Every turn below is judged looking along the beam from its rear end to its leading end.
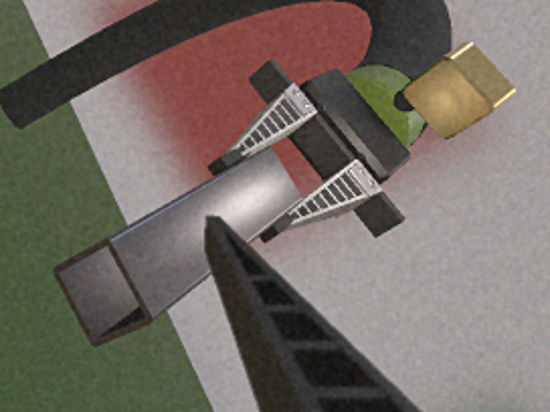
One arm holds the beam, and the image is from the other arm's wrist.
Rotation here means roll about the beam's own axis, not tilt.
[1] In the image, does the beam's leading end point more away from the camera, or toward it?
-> Toward

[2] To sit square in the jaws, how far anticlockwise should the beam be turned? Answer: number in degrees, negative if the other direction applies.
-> -8

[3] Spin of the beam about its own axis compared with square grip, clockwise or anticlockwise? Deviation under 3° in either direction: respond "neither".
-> Anticlockwise
